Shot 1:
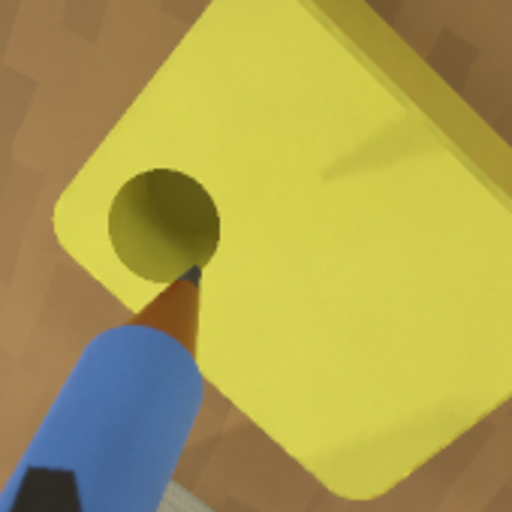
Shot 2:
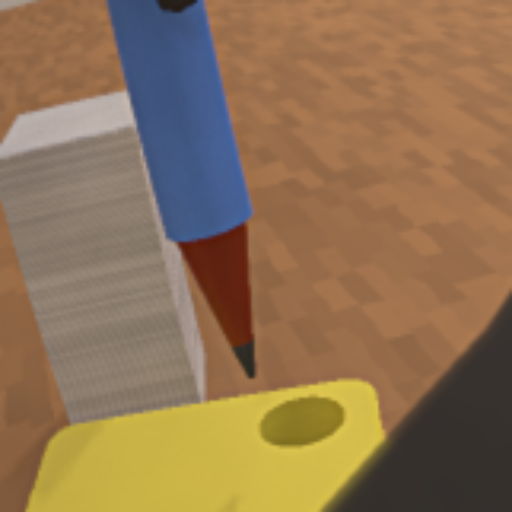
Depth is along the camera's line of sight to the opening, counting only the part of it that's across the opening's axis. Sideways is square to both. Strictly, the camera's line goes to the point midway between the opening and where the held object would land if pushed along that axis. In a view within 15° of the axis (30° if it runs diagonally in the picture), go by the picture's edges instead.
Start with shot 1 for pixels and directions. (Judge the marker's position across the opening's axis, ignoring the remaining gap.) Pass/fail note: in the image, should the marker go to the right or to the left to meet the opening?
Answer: To the left
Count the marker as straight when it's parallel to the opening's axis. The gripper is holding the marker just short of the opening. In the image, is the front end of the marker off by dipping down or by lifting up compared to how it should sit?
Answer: up
